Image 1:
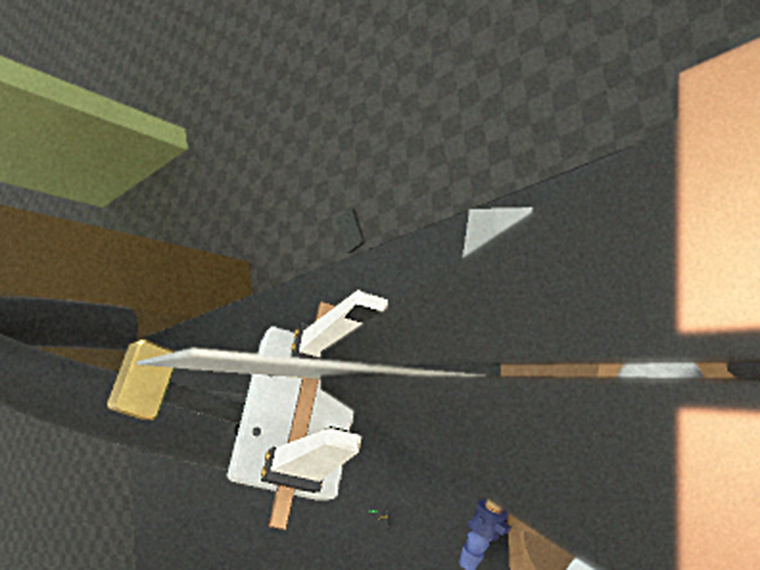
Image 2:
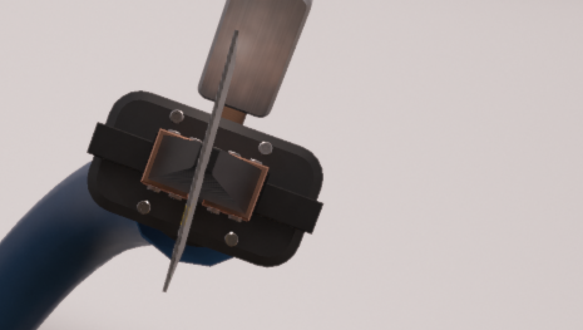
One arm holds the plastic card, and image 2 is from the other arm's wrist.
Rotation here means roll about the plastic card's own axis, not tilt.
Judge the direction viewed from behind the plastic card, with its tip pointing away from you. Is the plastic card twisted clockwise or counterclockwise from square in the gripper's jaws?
Clockwise

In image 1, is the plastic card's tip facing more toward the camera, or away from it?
Away

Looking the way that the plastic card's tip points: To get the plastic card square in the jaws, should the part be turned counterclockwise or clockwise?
Counterclockwise
